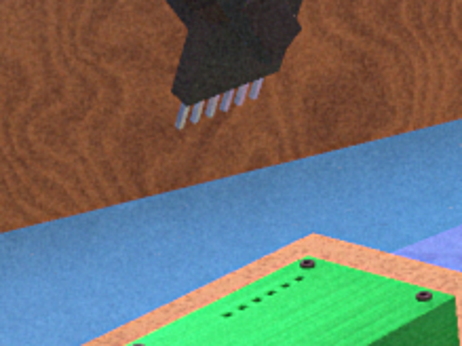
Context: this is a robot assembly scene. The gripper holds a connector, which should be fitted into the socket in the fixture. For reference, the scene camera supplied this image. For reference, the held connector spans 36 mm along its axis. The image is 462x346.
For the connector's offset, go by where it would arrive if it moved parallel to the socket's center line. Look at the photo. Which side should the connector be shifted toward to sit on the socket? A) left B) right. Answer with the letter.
B

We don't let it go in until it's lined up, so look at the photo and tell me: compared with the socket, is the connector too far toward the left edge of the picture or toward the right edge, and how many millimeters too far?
Toward the left edge, 5 mm

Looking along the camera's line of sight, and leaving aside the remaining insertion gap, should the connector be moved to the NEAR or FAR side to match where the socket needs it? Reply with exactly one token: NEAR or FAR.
NEAR

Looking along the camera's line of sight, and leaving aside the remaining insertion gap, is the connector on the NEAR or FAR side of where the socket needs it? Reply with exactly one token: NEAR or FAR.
FAR

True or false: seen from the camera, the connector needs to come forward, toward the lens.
True

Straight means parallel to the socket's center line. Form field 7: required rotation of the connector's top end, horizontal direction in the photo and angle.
Left, 19.7°

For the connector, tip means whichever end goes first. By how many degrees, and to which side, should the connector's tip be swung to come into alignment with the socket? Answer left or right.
19.7 degrees, right

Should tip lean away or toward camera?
toward

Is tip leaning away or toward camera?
away

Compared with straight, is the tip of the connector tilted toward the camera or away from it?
The tip is tilted 23.8° away from the camera.
